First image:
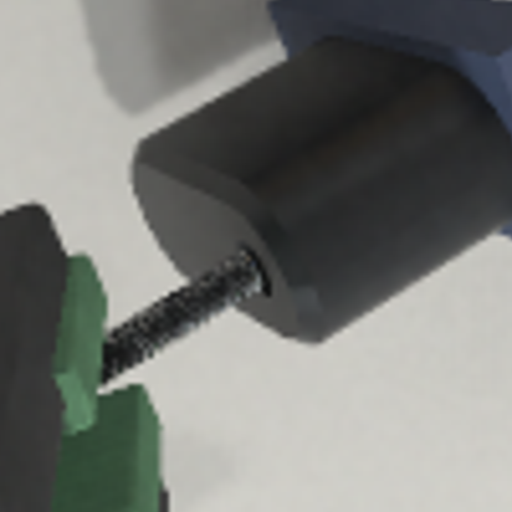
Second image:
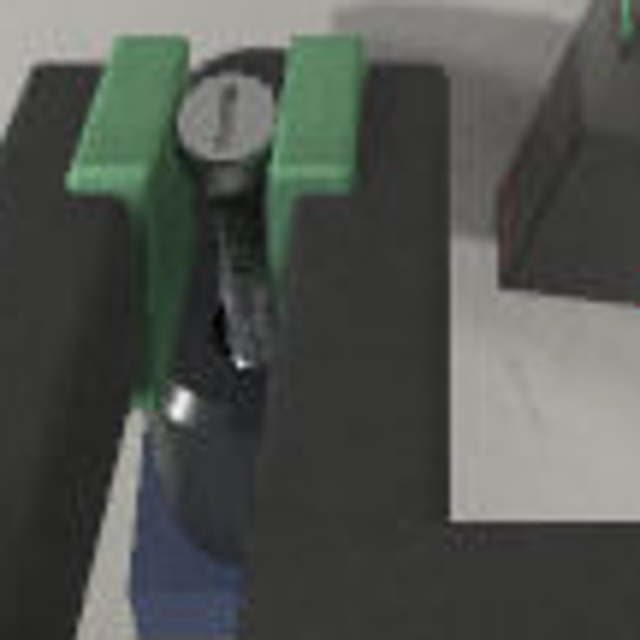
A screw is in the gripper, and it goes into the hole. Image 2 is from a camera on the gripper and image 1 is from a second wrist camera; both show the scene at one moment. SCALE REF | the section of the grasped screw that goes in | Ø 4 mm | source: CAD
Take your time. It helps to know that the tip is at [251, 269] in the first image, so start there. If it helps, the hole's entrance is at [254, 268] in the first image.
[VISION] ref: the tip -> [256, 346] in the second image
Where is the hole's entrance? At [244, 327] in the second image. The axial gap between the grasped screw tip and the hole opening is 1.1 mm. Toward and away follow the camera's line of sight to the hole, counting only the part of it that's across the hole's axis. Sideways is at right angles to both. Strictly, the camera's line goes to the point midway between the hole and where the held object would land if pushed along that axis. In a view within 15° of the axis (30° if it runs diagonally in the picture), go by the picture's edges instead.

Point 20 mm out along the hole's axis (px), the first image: [60, 385]
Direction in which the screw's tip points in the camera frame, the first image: [0.83, -0.41, 0.38]
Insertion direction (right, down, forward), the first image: [0.83, -0.41, 0.38]
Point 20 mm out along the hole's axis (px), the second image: [227, 187]
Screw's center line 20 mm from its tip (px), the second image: [238, 206]
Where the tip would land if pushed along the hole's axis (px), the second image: [256, 353]
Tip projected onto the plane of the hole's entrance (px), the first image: [261, 263]
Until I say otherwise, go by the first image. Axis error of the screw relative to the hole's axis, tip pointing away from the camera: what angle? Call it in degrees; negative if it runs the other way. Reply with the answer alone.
0.0
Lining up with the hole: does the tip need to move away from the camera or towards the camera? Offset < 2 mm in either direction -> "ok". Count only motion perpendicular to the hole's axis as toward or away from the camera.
Away
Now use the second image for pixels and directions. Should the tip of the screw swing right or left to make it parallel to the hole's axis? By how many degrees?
0.3 deg left
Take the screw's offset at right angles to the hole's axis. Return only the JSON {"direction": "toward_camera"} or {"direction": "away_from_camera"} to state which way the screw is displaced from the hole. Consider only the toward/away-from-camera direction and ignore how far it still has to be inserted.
{"direction": "toward_camera"}
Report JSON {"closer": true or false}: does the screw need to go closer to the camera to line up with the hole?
{"closer": false}
